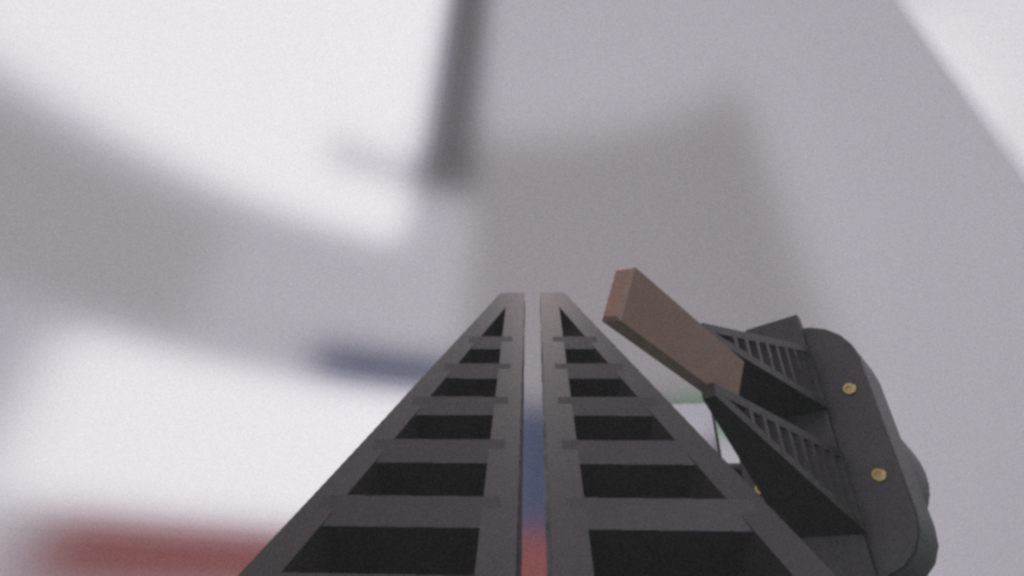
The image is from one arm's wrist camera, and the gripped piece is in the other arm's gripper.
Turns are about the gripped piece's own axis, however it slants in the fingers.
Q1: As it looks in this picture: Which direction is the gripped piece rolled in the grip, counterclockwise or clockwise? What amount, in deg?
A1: 20 degrees clockwise
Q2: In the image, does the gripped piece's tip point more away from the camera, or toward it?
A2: Toward
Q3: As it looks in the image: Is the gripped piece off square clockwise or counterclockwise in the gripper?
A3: Clockwise
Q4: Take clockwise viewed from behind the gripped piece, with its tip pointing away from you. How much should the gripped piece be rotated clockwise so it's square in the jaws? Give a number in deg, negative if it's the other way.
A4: 20
